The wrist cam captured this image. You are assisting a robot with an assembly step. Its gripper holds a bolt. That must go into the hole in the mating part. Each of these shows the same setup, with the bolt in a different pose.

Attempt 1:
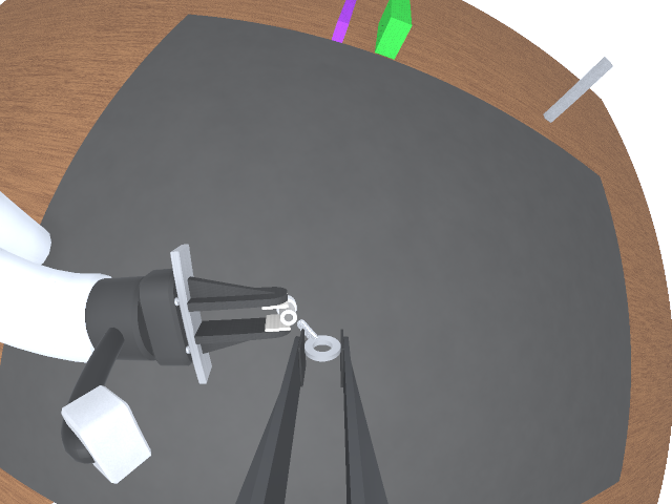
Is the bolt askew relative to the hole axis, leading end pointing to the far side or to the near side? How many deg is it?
9° to the near side
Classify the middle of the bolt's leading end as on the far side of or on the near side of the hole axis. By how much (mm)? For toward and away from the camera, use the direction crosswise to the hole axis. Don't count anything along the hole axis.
5.9 mm to the near side
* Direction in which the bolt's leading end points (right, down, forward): [-0.50, -0.30, 0.81]
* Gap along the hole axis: 22.8 mm

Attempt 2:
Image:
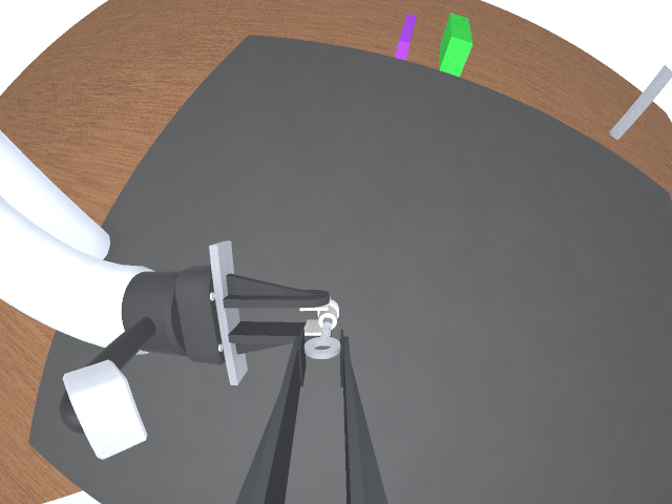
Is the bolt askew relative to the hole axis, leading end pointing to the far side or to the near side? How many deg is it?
4° to the near side
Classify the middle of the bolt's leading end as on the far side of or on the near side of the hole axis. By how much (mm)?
0.2 mm to the near side
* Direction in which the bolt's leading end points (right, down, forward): [0.07, -0.21, 0.98]
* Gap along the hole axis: 6.0 mm

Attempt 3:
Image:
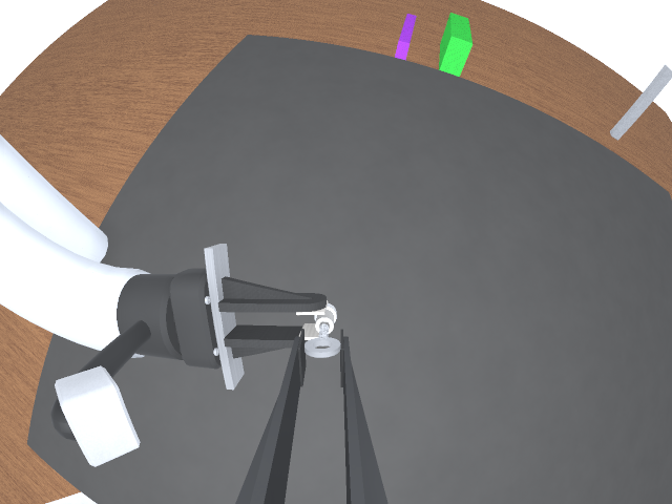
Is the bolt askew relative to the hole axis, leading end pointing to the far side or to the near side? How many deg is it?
0°
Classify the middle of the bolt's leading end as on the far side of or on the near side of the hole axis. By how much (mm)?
0.0 mm
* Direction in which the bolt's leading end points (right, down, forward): [0.00, -0.14, 0.99]
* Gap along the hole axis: 1.9 mm

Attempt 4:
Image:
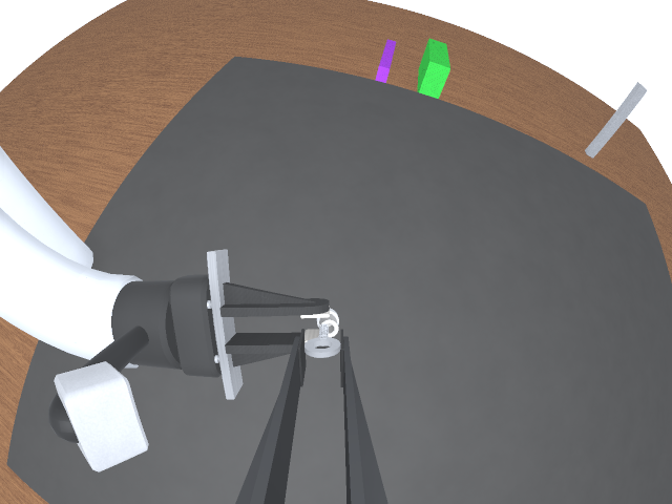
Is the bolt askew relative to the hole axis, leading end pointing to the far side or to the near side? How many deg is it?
4° to the near side
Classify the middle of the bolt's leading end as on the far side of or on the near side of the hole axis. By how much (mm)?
1.7 mm to the near side
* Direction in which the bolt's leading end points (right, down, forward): [0.00, -0.14, 0.99]
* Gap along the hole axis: 1.4 mm
